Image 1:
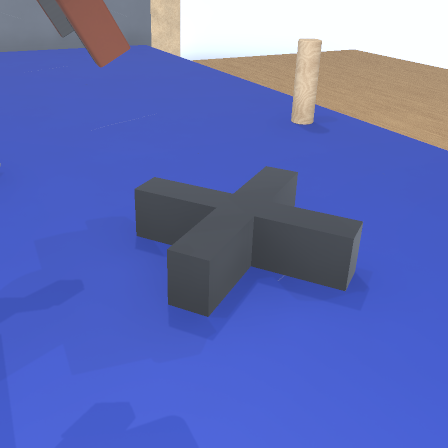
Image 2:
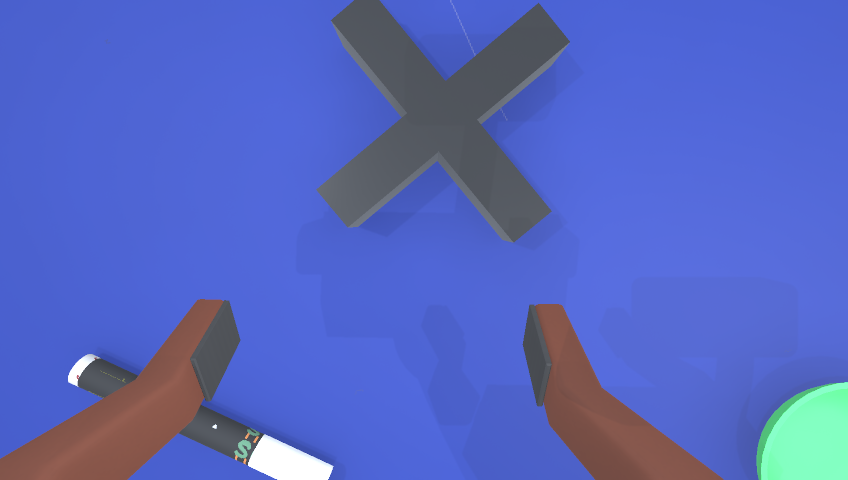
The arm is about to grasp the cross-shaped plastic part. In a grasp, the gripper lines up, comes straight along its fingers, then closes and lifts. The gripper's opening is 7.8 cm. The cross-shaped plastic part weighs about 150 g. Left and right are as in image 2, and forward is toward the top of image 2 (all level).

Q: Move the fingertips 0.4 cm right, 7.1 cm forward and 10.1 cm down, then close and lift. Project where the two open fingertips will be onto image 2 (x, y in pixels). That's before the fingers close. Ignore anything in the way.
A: (329, 130) and (491, 132)

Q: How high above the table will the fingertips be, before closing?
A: 1.8 cm

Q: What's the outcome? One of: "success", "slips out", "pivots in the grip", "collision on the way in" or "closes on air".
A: collision on the way in

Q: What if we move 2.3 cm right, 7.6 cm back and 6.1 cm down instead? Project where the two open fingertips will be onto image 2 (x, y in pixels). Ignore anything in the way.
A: (356, 471) and (547, 474)

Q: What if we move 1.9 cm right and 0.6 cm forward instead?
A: (306, 298) and (598, 302)

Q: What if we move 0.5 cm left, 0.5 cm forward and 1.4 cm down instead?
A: (238, 295) and (499, 298)

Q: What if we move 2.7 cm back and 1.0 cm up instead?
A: (221, 435) and (532, 440)

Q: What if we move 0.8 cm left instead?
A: (204, 320) and (494, 324)

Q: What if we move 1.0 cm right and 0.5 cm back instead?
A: (271, 337) and (561, 341)

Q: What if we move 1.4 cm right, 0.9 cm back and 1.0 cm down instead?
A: (298, 342) and (566, 346)

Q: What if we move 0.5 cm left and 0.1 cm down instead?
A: (217, 319) and (505, 323)
